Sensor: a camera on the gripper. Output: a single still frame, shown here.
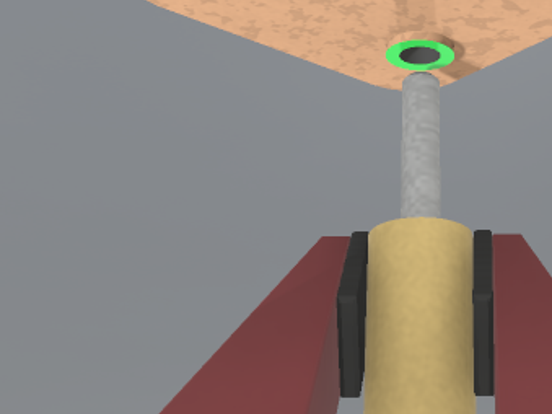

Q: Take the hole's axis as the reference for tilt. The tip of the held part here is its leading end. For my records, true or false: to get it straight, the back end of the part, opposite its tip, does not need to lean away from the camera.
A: False

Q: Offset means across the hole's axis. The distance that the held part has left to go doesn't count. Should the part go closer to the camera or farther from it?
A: Closer
